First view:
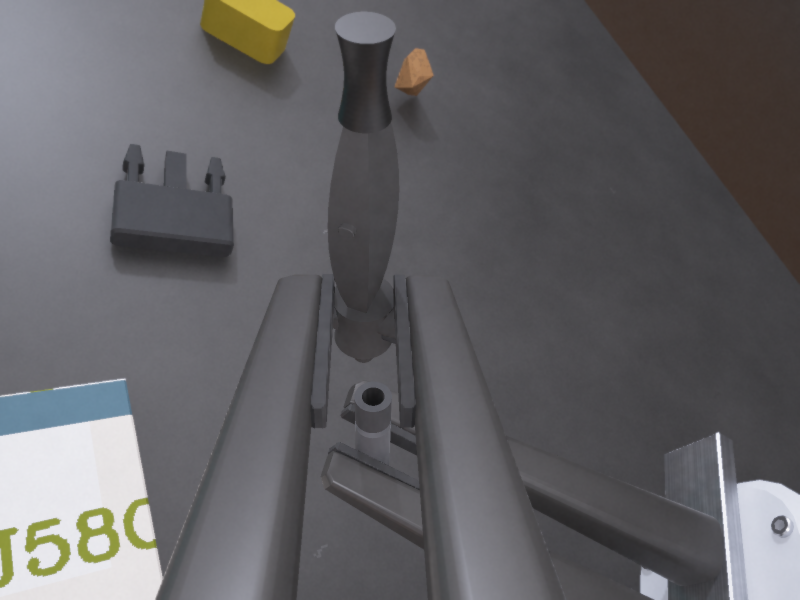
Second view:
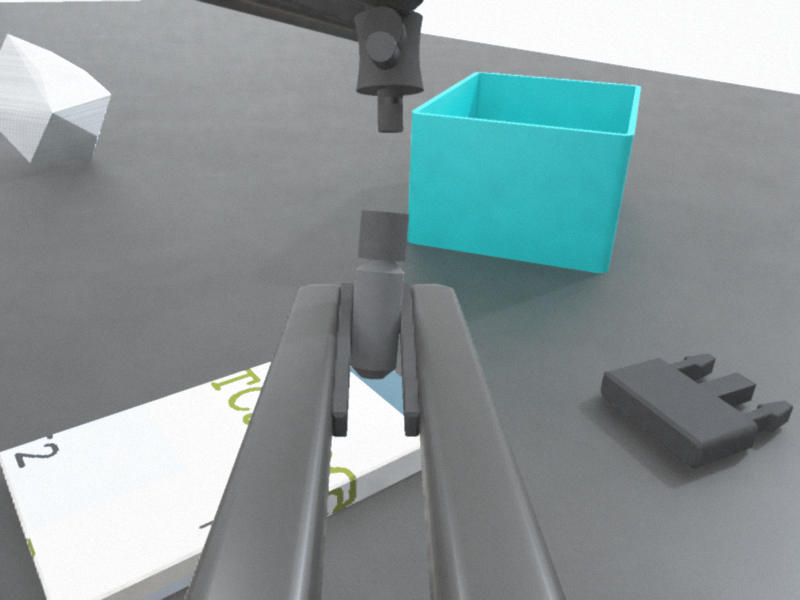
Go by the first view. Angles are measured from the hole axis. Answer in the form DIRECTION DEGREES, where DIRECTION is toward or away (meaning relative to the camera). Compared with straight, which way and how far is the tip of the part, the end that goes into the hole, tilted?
away 6
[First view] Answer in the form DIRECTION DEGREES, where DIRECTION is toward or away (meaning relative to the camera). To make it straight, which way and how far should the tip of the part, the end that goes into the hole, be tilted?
toward 6
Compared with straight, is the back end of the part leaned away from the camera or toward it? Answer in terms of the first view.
Toward the camera
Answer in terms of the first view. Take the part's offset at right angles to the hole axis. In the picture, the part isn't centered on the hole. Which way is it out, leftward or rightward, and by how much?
Leftward, 2 mm
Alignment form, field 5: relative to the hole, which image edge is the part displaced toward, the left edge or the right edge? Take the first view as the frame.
Left edge
